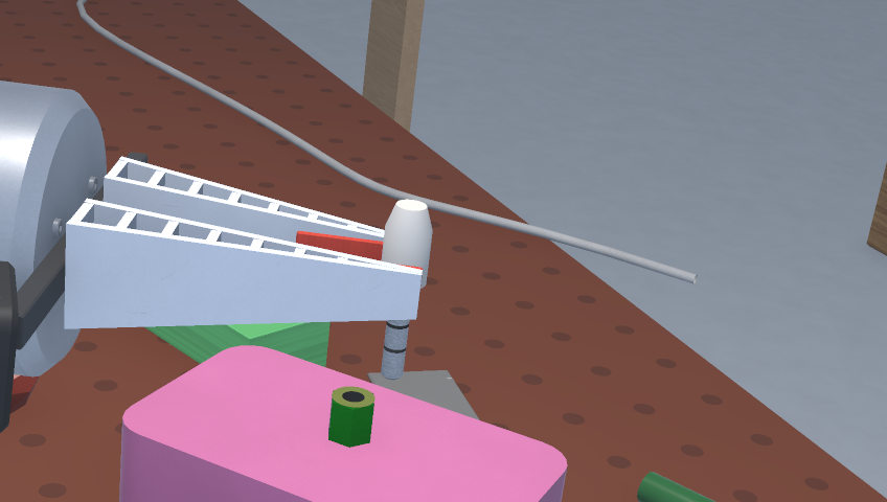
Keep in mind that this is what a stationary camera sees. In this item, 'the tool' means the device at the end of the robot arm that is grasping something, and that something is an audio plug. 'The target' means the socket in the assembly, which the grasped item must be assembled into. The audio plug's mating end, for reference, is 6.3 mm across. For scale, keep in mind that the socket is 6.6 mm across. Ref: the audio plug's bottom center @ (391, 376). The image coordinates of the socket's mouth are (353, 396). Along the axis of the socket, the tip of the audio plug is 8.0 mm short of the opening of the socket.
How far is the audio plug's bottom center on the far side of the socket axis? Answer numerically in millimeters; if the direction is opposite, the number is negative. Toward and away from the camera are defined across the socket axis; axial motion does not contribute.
-0.2
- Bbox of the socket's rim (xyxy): [342, 391, 364, 402]
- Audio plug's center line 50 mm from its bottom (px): (410, 213)
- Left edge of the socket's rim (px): (342, 395)
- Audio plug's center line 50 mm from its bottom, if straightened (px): (410, 213)
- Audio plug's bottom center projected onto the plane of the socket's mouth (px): (388, 400)
